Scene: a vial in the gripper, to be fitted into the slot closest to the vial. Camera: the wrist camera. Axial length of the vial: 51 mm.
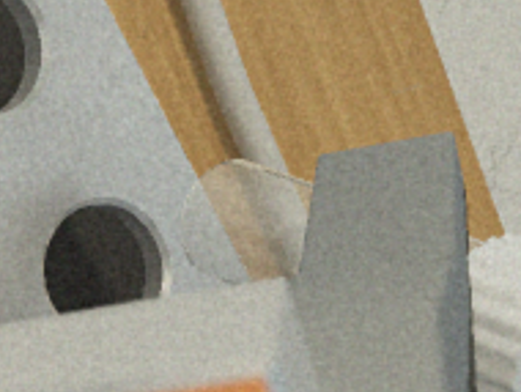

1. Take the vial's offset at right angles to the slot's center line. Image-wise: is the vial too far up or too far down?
Too far up
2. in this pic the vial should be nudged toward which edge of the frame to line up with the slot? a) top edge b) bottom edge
b
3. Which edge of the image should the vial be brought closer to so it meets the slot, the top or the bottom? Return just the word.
bottom
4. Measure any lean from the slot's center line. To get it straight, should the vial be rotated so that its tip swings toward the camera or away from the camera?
Away from the camera
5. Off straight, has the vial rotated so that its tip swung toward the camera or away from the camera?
Toward the camera
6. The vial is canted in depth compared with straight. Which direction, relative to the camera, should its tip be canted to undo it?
Away from the camera
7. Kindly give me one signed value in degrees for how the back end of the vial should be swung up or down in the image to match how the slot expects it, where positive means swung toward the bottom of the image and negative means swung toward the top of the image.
-18°
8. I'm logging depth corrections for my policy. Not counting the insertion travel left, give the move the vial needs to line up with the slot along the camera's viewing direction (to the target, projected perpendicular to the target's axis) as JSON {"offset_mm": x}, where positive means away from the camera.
{"offset_mm": -5}
